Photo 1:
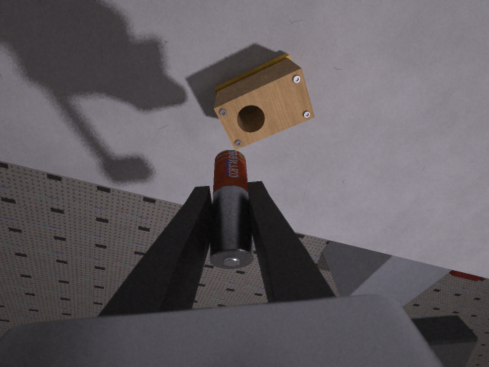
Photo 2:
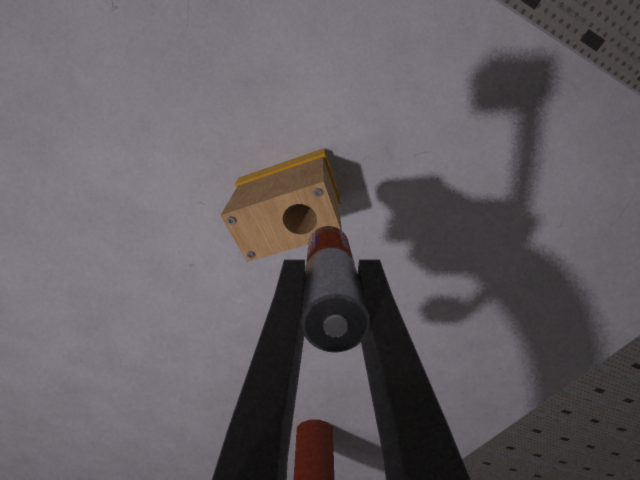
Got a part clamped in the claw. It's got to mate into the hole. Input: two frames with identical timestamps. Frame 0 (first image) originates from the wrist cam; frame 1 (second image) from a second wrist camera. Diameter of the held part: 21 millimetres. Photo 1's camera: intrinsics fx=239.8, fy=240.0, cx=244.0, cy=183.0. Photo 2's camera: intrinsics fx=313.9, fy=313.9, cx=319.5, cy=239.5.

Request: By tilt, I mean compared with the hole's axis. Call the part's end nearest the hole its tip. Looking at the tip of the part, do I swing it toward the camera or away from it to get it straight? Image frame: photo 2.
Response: Toward
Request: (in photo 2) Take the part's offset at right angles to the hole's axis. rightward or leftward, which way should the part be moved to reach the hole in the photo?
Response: leftward
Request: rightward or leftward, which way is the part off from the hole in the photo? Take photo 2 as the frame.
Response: rightward
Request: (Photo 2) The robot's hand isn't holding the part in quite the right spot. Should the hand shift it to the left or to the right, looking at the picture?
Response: It should shift it to the left.
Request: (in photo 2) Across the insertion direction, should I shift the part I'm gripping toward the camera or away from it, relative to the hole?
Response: I should shift it away from the camera.
